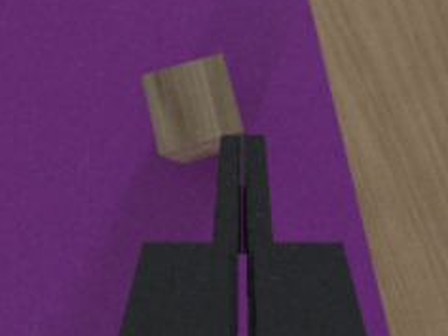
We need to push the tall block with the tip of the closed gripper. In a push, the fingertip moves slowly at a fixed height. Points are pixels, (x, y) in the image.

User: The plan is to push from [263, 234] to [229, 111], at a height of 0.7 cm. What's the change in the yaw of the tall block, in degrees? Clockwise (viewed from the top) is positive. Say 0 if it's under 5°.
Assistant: -44
